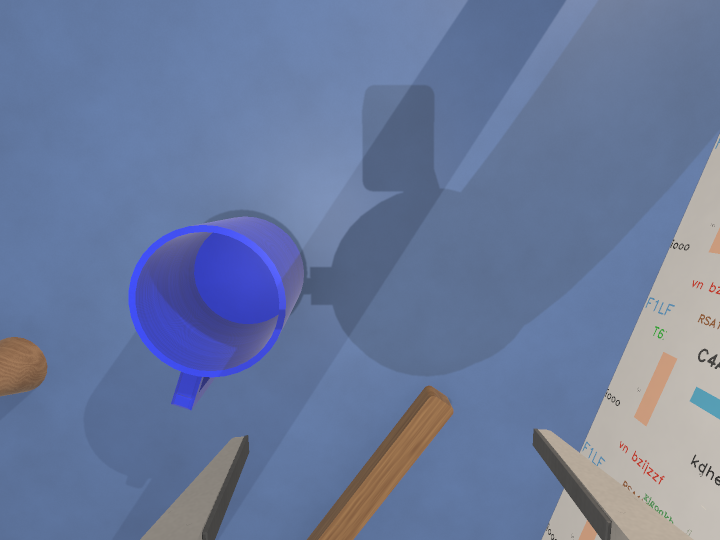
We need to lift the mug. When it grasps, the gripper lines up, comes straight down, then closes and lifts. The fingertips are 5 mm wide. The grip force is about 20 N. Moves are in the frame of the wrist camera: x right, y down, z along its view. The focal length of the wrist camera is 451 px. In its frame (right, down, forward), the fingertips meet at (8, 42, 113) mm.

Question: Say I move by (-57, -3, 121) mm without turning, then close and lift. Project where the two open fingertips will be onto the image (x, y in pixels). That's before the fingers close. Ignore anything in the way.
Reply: (195, 347) and (333, 344)

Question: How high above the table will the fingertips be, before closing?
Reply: 95 mm

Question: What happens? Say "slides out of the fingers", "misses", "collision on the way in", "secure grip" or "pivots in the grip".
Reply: misses
